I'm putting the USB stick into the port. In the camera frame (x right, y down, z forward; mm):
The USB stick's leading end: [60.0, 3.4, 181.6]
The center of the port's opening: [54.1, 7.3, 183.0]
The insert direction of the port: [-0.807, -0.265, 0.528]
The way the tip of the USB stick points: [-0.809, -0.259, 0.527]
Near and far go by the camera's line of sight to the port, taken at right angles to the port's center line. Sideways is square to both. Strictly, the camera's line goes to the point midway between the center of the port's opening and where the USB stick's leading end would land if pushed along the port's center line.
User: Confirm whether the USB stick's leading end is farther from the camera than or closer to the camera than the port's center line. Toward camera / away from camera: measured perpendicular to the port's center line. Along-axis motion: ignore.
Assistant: Farther

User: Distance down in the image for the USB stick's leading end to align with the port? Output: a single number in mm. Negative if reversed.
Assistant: 5

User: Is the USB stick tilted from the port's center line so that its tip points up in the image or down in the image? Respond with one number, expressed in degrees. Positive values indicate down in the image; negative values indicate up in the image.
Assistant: 0.3
